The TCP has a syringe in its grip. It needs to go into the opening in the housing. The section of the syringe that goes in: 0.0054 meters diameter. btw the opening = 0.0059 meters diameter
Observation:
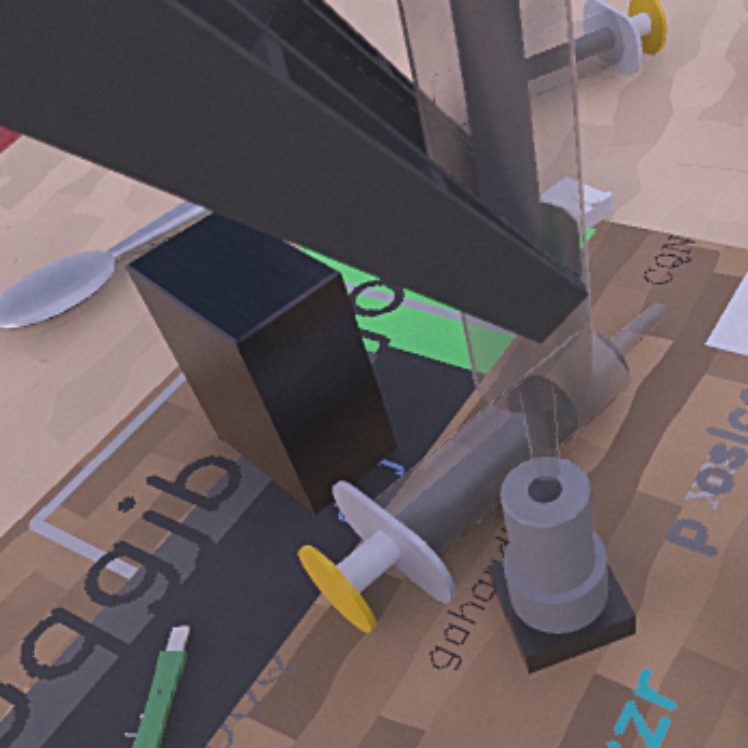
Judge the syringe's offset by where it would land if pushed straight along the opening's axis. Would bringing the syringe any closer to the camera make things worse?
No

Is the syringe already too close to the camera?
No

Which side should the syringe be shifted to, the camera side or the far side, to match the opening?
The camera side, 1.0 mm.

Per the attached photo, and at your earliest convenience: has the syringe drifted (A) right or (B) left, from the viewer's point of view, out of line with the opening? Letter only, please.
A
